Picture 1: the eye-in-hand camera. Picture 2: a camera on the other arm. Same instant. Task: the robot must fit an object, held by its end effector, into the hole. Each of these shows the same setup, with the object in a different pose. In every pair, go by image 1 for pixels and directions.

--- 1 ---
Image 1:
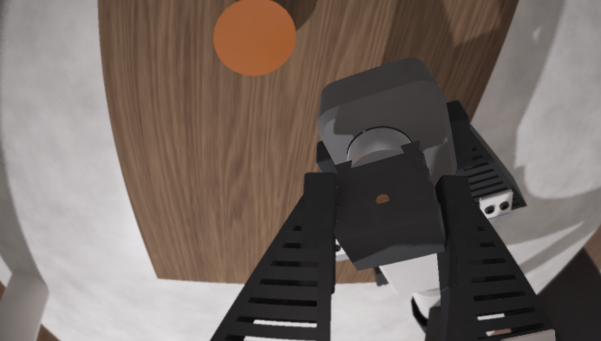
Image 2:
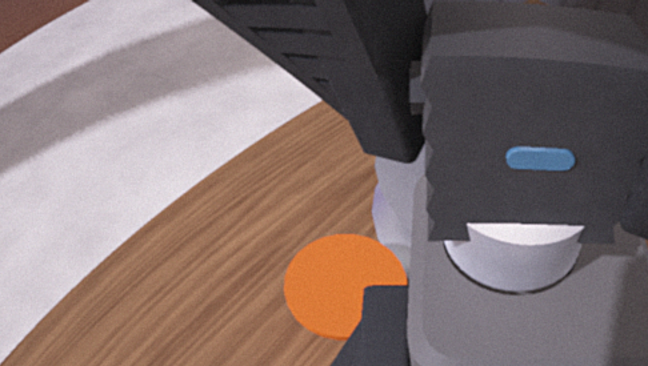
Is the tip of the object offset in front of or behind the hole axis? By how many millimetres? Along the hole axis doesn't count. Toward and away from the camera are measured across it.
0 mm
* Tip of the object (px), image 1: (380, 154)

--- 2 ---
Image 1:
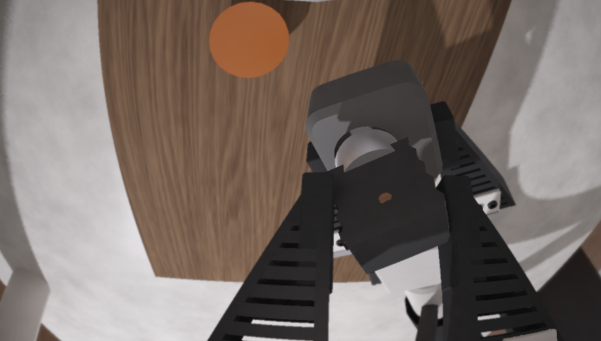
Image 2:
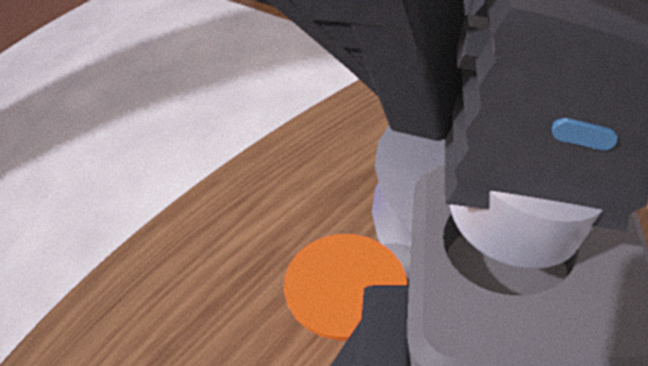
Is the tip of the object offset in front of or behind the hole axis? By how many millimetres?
In front, 2 mm
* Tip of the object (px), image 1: (367, 156)
